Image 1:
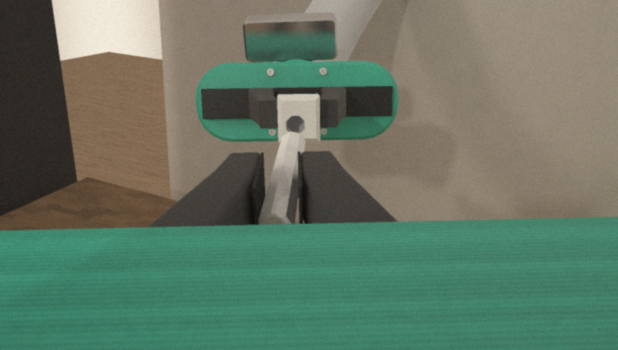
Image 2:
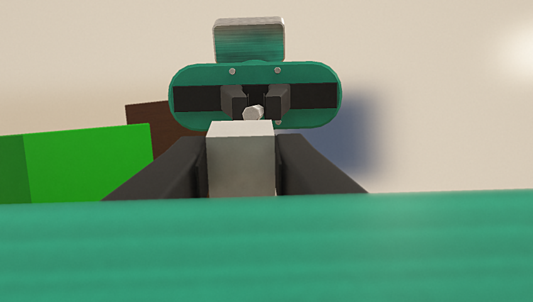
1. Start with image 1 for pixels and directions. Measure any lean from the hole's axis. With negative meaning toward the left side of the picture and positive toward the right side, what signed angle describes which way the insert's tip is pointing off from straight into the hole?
+3.5°
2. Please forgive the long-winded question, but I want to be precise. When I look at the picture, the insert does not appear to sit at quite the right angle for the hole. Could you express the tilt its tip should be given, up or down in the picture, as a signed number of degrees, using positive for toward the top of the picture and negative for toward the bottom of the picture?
-10.0°
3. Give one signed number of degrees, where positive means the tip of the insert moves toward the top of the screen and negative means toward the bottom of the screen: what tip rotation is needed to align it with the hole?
-10.0
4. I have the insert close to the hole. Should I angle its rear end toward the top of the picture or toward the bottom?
Top
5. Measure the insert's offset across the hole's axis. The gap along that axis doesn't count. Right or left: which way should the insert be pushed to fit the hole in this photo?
It should be pushed to the right.
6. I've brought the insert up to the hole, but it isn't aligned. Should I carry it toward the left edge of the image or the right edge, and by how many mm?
The right edge, 1.0 mm
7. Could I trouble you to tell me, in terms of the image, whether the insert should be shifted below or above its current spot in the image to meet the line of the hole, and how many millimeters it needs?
Below, 0.9 mm
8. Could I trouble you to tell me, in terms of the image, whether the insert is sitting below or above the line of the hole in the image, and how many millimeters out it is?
Above, 0.9 mm
